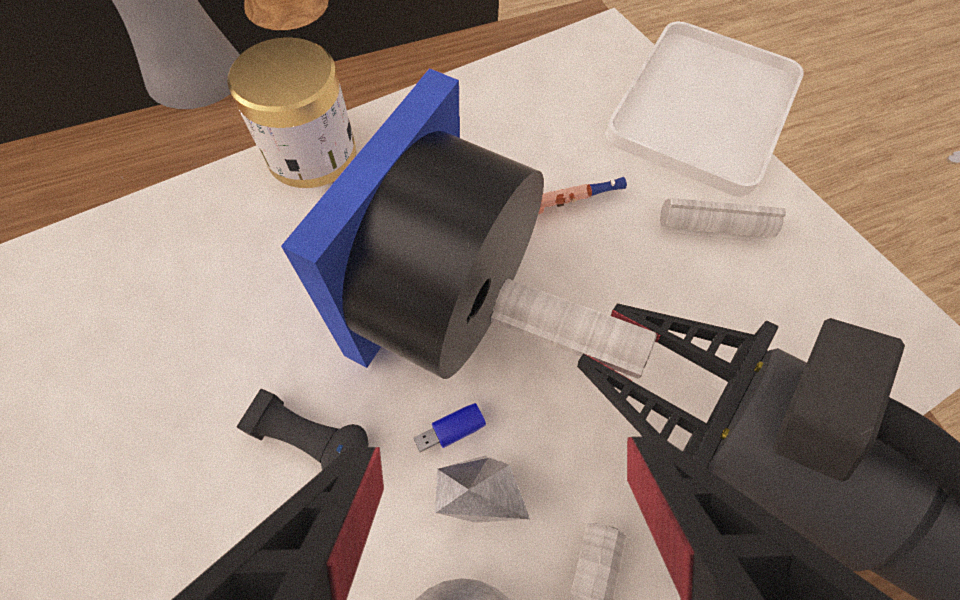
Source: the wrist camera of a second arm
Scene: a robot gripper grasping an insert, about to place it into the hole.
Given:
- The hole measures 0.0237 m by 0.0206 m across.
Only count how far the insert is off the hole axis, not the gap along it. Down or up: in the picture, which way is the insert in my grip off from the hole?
up
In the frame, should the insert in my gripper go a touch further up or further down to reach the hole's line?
down
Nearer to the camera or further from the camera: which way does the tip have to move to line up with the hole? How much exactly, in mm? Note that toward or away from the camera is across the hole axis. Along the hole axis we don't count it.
Hard to tell from this view: somewhere between 4.0 mm nearer and 7.0 mm further. A closer look or another angle would help.
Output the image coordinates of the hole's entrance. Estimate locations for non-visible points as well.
(480,298)
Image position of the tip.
(500,297)
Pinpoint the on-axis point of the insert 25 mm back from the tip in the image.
(548,315)
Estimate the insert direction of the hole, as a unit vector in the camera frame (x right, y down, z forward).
[-0.88, -0.42, 0.20]
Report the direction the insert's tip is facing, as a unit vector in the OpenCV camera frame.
[-0.91, -0.35, 0.24]
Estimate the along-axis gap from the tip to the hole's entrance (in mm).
8.2
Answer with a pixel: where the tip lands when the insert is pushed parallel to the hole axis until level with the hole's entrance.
(485,290)
